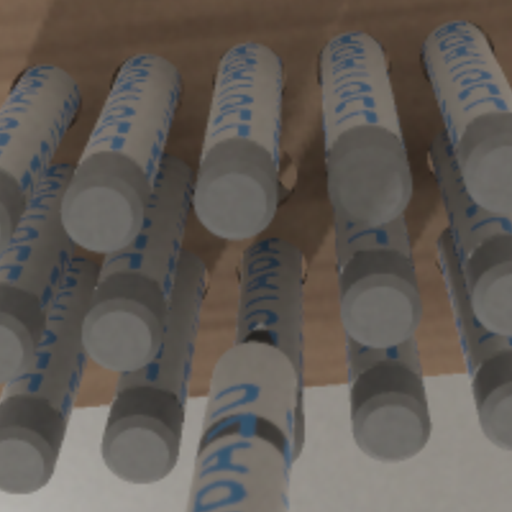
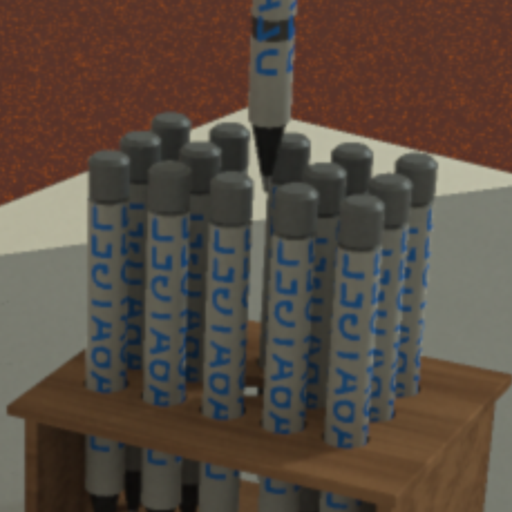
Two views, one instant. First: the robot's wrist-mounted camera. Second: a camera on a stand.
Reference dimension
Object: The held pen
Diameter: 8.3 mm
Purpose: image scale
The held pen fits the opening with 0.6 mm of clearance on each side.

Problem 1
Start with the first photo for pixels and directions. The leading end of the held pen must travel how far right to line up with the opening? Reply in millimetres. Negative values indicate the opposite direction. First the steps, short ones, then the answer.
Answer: Leading end at (261, 326), opening at (261, 177)
Gap along the axis ≈ 40.4 mm
Pushed straight in, it lands at (268, 203)
Its miss has a component of 8.7 px right
Scale that way ≈ 7.57 px/mm
Offset = 8.7 / 7.57 = 1.1 mm
So: -1.1

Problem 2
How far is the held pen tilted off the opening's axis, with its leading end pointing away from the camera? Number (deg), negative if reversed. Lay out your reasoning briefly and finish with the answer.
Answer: If it were straight, the held pen would be seen about 24° from end-on
It's seen about 21° from end-on
Its rear end leans 24 - 21 = 3° closer to the camera, so its leading end points farther from the camera
So: +3

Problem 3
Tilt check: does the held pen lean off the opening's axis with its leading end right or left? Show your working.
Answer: Leading end at (261, 326)
30 mm back along its center line: (245, 446)
If it were straight, that would be at (254, 462)
The difference has a component of 9.4 px left
At about 11.28 px/mm, that's 9.4 / 11.28 = 0.8 mm
Its rear end leans asin(0.8 / 30) = 2° that way, so its leading end points right
So: right

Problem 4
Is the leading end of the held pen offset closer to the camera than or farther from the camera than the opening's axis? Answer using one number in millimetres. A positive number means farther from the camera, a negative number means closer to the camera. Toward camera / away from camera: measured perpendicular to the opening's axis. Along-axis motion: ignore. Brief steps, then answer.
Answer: The first photo: leading end at (261, 326), opening at (261, 177)
The second photo: leading end at (265, 192), opening at (251, 385)
Let g be the gap along the axis, d the offset away from the first photo's camera, and s the offset to the right in the first photo
s ≈ 1.2 mm
In the first photo it looks 15.9 mm out along the axis: 0.31 g + 0.95 d - 0.01 s = 15.9
In the second photo it looks 38.3 mm out along the axis: 0.91 g + 0.35 d + 0.23 s = 38.3
Solving: g = 40.4 mm, d = 3.6 mm
So: +3.6
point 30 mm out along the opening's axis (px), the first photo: (255, 259)
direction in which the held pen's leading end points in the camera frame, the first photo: [0.05, -0.33, 0.94]
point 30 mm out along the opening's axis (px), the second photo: (257, 248)
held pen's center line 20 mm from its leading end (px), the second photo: (270, 95)
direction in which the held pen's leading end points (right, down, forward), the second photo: [0.03, 0.83, 0.56]
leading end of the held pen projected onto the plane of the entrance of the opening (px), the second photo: (256, 378)
